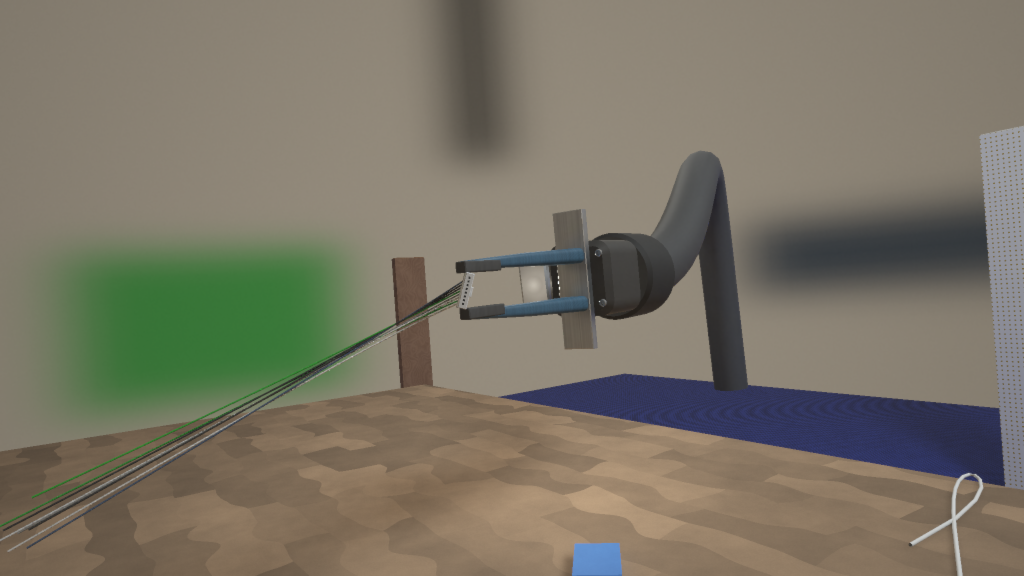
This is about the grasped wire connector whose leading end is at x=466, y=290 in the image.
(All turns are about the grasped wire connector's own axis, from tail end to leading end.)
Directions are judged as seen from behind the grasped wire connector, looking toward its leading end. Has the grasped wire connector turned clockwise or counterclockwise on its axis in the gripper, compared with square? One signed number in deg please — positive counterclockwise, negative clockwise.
19
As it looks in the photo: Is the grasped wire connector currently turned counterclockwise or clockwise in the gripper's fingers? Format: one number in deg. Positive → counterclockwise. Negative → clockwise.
-19
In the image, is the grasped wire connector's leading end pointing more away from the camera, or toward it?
toward
